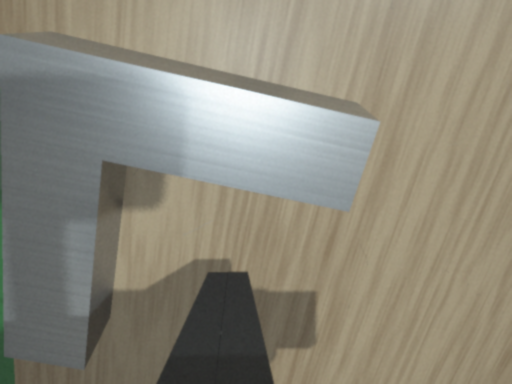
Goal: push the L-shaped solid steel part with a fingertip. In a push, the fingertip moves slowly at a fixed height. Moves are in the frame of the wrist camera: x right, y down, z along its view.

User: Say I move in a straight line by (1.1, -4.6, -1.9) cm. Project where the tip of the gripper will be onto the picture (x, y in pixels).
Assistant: (266, 118)

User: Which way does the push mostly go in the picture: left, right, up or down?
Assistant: up

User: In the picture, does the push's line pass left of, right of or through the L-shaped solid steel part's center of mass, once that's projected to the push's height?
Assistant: Right of it

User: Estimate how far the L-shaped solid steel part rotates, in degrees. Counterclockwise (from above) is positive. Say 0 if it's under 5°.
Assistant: 18

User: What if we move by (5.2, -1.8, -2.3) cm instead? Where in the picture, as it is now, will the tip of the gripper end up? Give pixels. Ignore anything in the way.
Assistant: (432, 225)

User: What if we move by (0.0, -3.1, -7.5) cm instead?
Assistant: (187, 155)

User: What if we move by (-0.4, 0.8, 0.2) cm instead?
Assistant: (214, 302)
